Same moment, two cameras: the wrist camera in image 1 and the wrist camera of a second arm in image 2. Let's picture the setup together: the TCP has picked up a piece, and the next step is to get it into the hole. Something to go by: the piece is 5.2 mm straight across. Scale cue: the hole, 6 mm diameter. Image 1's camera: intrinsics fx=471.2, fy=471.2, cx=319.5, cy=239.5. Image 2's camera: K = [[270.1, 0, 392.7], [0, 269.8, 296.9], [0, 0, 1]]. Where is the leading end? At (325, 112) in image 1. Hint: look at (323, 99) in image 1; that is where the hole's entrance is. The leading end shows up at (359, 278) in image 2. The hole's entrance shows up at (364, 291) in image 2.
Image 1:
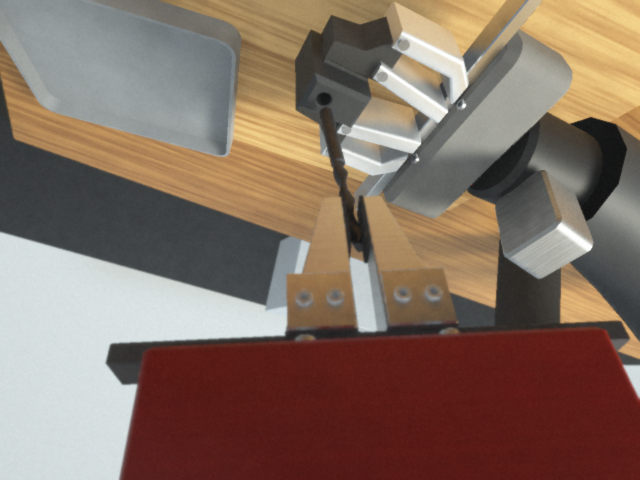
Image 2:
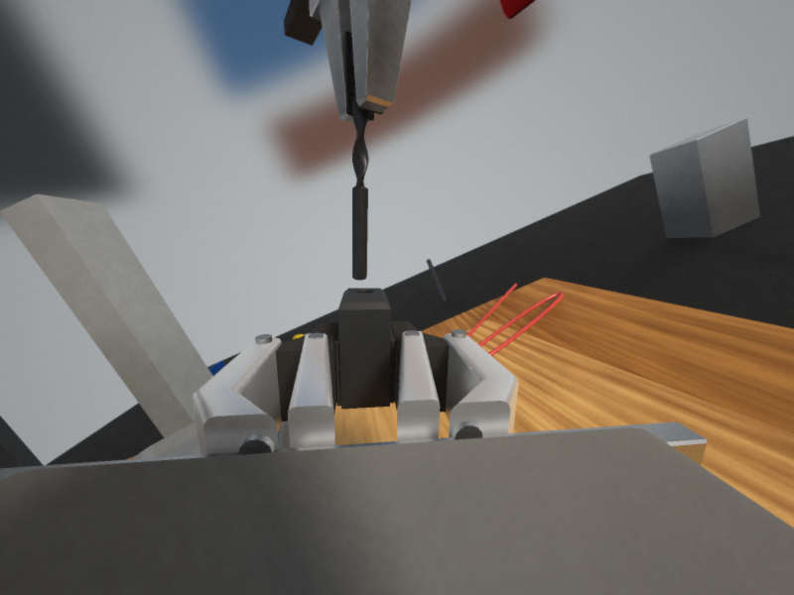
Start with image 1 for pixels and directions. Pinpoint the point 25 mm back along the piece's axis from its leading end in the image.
(335, 154)
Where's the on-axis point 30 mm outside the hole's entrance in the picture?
(328, 149)
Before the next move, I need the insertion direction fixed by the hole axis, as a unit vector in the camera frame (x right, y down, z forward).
[-0.06, -0.77, 0.63]
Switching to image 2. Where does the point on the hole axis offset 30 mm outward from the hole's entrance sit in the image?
(363, 206)
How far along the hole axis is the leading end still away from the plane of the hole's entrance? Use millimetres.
4.9 mm
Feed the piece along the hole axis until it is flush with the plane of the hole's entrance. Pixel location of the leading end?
(359, 292)
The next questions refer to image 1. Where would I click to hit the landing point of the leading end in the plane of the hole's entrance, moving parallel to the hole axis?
(324, 104)
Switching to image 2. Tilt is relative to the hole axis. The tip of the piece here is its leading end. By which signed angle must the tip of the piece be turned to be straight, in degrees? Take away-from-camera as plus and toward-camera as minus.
-5°
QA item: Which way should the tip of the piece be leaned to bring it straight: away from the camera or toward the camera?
The tip should be leaned 5° toward the camera.
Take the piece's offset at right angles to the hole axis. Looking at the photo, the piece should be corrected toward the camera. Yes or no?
No
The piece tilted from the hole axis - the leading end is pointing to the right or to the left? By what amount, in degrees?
1° left
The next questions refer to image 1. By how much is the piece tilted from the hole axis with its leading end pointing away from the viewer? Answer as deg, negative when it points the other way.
-2
